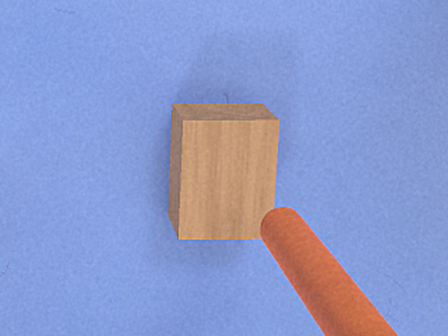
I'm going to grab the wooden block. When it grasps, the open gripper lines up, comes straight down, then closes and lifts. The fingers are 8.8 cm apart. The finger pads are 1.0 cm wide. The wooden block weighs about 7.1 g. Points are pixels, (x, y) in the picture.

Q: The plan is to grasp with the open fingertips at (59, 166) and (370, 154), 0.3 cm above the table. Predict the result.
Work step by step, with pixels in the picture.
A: Way in: clear.
The fingers overlap it by 1.1 cm from their tips.
Width at the pads: 2.4 cm
Once gripped, the pads press on it head-on.
Weight: about 7.1 g
Center of mass: (221, 170), 0.1 cm horizontally from the middle of where it's gripped
The pads can hold that.
Answer: It's held firmly, and lifts cleanly.
